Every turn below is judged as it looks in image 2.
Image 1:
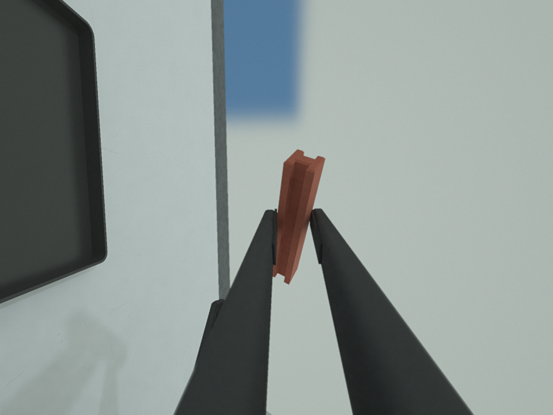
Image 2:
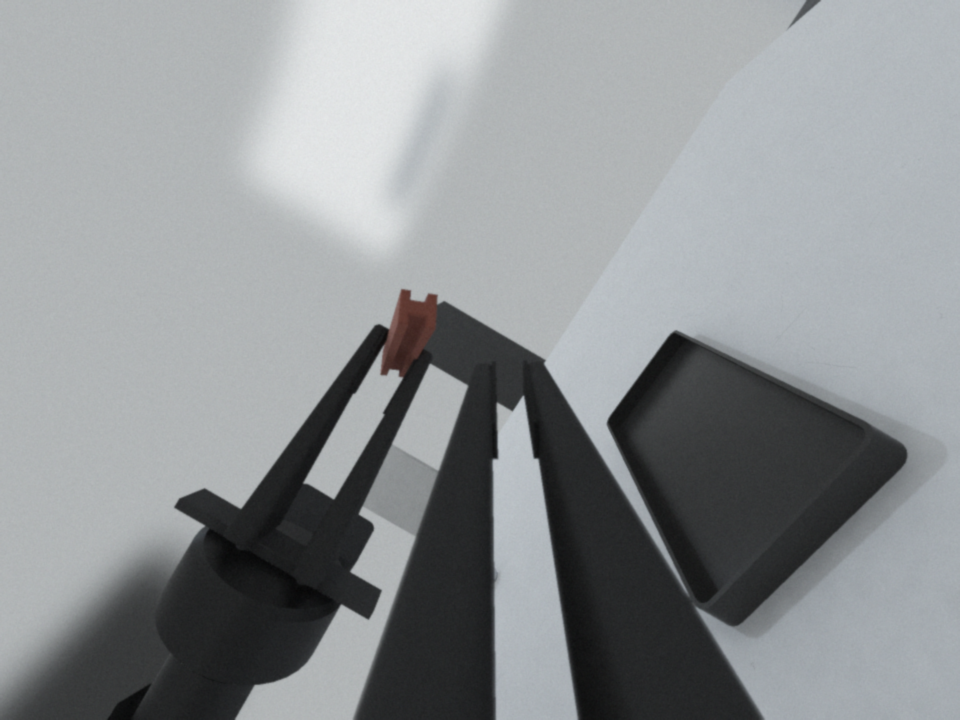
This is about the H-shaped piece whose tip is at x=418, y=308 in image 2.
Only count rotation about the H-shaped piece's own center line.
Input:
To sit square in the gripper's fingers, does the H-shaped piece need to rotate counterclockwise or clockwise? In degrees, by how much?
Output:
Clockwise, 26.5 degrees
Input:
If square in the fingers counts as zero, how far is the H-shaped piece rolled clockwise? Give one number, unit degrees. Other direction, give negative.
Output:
-26.5
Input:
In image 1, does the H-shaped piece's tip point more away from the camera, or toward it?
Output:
Away
